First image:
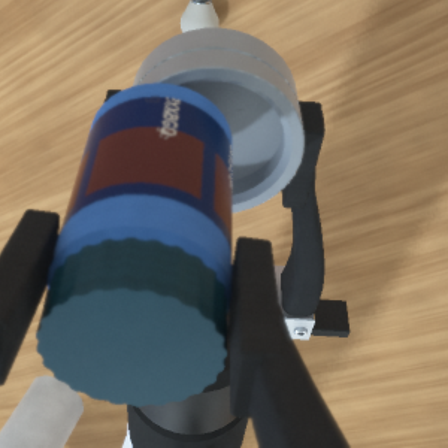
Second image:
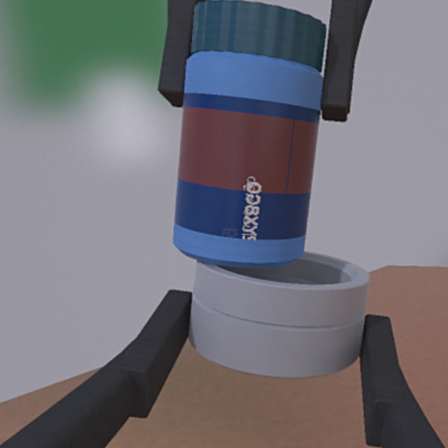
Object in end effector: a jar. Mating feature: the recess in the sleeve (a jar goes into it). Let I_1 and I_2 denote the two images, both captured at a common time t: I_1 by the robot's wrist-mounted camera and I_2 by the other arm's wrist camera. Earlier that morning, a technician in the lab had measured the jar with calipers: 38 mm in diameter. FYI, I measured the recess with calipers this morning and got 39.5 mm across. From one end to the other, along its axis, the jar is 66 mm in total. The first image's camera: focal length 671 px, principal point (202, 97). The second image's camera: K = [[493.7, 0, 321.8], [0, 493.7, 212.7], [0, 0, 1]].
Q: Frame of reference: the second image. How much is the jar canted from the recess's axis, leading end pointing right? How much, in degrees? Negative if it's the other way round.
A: 0.7
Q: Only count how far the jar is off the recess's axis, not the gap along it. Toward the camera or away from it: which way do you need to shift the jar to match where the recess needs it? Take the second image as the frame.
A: Toward
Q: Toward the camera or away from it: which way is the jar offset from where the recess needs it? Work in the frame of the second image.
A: Away
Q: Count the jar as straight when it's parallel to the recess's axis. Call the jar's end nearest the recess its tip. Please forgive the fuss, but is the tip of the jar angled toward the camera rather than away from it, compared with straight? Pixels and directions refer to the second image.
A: No
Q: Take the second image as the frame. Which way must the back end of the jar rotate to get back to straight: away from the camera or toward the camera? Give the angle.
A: Away from the camera, 2.2°
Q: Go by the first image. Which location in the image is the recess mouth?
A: (213, 146)
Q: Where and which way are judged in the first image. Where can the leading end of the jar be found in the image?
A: (161, 138)
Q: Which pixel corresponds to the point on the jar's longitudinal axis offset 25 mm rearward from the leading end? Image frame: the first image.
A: (152, 201)
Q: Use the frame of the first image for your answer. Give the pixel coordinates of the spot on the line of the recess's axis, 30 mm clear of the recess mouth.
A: (211, 221)
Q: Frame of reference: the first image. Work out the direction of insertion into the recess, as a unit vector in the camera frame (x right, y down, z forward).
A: [0.03, -0.53, 0.85]
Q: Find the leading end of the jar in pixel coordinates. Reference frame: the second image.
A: (239, 251)
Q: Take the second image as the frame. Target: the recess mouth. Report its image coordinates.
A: (284, 263)
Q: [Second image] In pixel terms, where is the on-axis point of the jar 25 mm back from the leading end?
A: (247, 167)
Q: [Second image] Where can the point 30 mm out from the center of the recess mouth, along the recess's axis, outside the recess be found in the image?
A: (297, 160)
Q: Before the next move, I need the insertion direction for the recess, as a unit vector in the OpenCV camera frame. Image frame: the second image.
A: [-0.13, 0.99, 0.11]
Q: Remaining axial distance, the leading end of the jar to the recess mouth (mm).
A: 1.3 mm
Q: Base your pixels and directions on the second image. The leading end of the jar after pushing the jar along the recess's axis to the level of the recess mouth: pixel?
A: (238, 256)
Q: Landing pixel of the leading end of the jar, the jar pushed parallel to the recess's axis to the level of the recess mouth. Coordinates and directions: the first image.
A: (162, 135)
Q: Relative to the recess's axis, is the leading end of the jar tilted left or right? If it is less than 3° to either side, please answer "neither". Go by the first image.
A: neither
